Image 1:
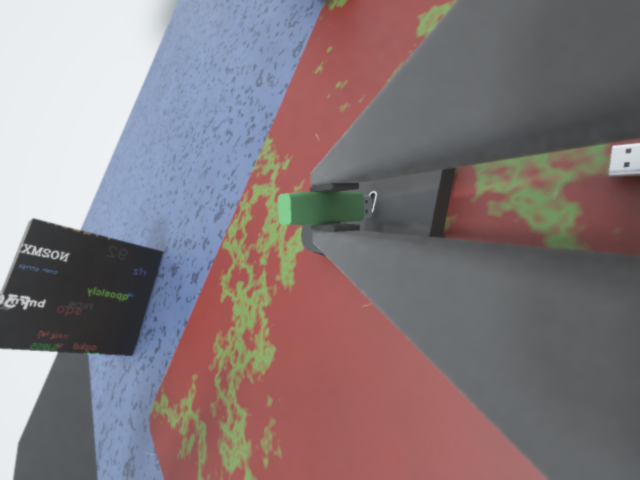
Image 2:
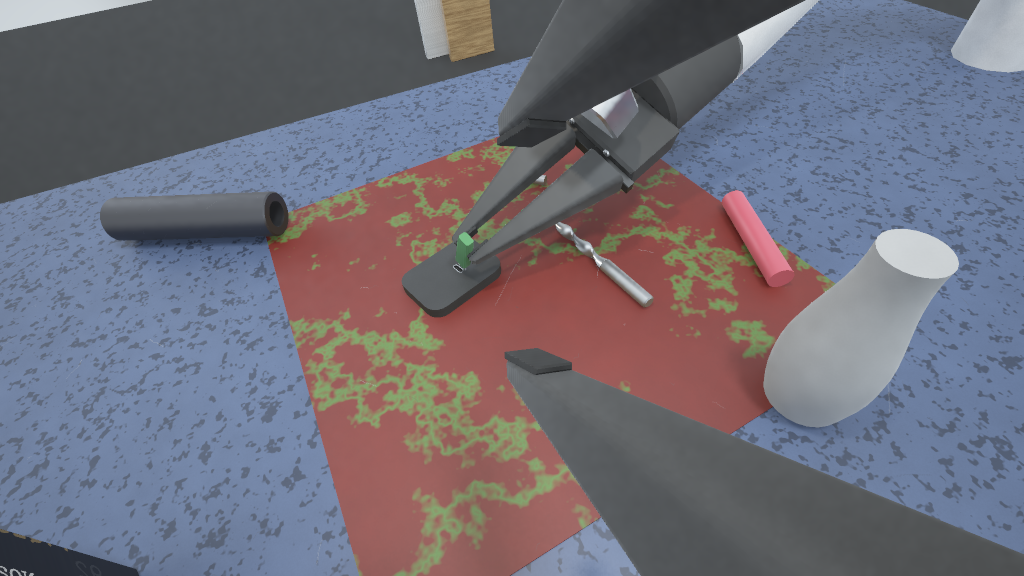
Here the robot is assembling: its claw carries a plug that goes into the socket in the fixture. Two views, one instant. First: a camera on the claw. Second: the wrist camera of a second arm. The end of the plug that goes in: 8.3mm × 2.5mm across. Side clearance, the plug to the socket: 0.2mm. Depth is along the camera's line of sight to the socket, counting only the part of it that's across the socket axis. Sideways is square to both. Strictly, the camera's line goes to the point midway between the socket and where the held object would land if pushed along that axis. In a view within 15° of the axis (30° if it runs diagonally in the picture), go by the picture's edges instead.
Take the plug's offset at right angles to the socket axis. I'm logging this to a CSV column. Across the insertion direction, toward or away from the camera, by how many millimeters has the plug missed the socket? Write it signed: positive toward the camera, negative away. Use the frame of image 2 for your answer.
1
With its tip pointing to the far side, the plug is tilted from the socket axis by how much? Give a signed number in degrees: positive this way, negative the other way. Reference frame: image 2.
19
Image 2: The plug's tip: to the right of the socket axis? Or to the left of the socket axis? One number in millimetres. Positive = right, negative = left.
3
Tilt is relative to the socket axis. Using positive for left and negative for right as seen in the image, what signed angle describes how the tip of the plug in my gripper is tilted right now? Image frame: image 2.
9°
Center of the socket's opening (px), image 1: (371, 202)
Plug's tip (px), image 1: (369, 206)
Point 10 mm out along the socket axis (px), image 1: (355, 193)
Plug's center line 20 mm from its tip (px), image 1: (331, 207)
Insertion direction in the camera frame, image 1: [0.70, 0.29, 0.65]
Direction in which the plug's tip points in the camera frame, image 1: [0.76, -0.08, 0.65]
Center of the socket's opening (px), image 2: (458, 268)
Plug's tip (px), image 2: (462, 266)
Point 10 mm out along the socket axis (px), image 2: (456, 259)
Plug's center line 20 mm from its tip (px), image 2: (464, 253)
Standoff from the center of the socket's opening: 3 mm
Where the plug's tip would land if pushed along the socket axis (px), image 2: (462, 268)
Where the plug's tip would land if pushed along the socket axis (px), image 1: (374, 208)
